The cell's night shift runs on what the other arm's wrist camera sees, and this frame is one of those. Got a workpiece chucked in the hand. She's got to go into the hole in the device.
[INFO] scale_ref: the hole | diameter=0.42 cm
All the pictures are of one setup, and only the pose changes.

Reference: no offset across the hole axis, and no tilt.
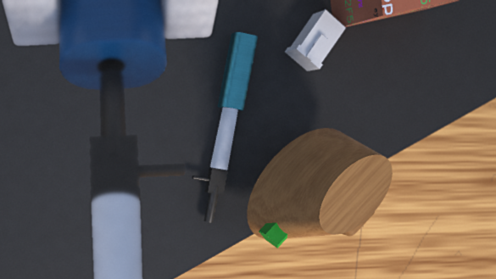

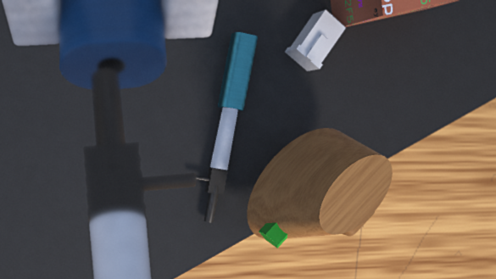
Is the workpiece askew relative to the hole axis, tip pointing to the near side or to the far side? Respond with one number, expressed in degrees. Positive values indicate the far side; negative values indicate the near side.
0

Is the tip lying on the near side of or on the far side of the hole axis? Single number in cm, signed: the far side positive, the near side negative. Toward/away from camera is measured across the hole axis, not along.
-0.95

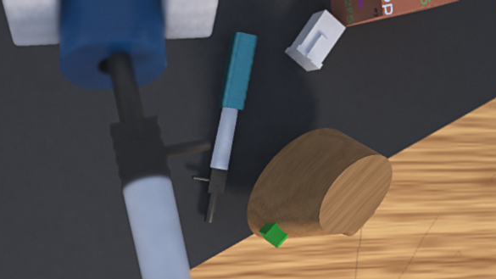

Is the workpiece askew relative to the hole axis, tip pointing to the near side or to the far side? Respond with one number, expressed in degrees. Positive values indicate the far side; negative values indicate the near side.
-3

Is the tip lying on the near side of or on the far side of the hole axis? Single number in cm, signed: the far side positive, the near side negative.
-0.25

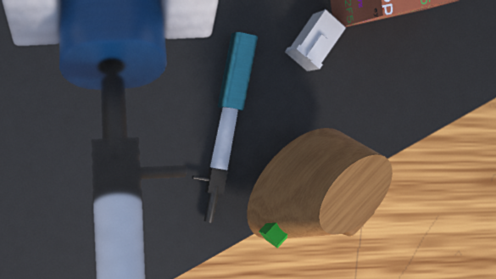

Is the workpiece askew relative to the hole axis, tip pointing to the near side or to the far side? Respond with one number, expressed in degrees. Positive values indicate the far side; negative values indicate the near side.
2

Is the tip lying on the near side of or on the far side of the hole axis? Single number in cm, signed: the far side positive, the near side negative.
0.12

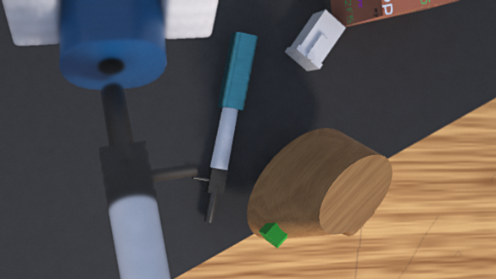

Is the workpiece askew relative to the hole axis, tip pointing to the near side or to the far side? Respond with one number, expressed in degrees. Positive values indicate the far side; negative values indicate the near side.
6

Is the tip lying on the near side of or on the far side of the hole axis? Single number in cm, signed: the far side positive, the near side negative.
0.21

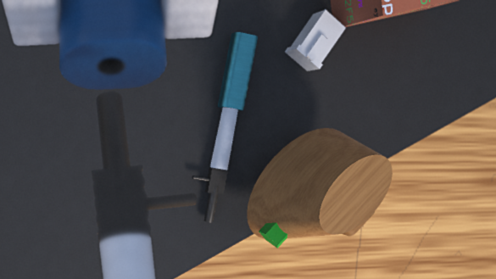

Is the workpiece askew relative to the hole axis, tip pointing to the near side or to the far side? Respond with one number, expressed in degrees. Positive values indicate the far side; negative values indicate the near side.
-5

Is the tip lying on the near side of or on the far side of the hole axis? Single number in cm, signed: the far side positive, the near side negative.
-0.44
